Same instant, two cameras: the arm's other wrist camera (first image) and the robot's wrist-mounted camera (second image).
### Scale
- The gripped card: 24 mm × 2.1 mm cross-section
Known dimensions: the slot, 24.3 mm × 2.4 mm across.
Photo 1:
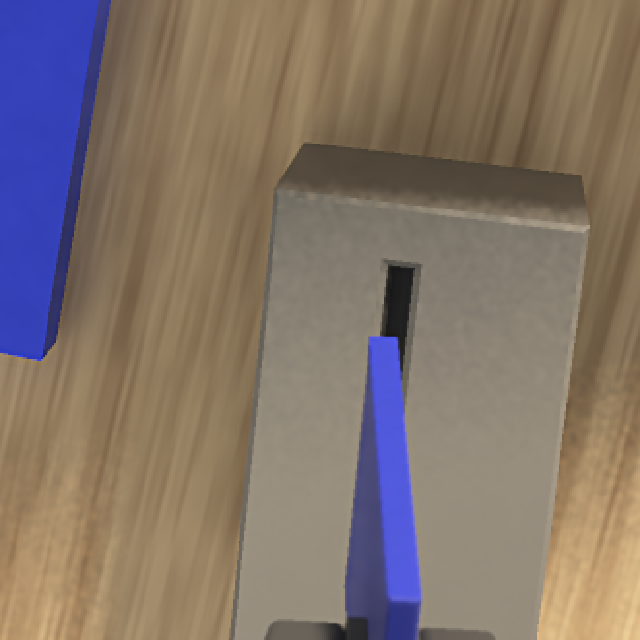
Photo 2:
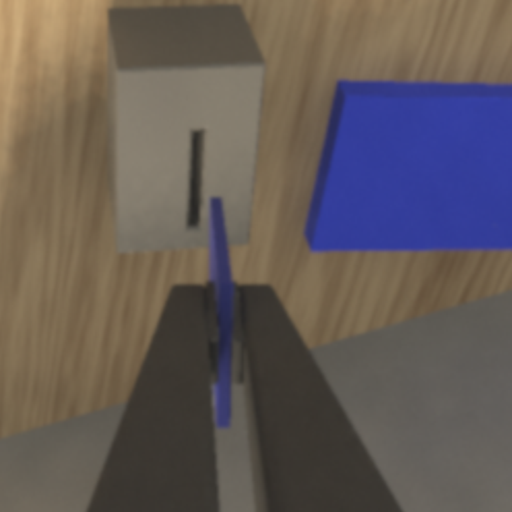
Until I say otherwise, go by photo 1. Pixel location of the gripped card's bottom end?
(369, 464)
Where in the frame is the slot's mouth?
(386, 397)
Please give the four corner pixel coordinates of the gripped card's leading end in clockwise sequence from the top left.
(369, 334), (396, 336), (369, 585), (344, 584)
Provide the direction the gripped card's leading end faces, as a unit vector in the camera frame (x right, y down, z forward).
[0.01, -0.42, 0.91]
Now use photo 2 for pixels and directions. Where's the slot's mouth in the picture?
(196, 181)
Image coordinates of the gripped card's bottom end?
(215, 258)
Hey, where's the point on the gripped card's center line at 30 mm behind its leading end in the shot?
(223, 350)
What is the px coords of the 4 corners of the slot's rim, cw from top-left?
(193, 131), (205, 130), (199, 228), (188, 229)
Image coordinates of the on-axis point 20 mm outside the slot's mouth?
(213, 248)
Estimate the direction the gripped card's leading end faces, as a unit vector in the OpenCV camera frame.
[0.00, -0.24, 0.97]
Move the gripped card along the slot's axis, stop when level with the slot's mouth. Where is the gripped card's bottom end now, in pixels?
(196, 185)
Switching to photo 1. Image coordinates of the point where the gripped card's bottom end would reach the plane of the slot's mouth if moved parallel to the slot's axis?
(387, 387)
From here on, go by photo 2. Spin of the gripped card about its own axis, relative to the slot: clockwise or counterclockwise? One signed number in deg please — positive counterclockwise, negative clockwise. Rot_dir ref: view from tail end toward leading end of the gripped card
1
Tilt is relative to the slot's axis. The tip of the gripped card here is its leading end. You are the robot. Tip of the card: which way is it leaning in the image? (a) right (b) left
a
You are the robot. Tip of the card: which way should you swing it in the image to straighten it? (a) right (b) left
b
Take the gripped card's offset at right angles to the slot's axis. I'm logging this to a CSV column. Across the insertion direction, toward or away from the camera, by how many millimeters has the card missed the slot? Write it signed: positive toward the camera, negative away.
-1.0
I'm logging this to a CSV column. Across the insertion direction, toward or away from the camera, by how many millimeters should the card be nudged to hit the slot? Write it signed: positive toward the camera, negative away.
1.0
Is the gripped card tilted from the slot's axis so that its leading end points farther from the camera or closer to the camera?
Farther
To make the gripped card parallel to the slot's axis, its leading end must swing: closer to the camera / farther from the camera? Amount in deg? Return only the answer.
Closer, 17°
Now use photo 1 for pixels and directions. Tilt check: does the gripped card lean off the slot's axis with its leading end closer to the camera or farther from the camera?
Closer
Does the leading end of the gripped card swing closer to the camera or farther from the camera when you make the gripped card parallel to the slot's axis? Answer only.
Farther
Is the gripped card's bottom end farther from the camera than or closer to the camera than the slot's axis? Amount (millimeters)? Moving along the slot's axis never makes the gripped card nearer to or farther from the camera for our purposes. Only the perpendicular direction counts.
Closer, 1.0 mm
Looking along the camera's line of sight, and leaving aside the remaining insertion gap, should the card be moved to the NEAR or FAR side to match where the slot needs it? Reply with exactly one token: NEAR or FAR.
FAR
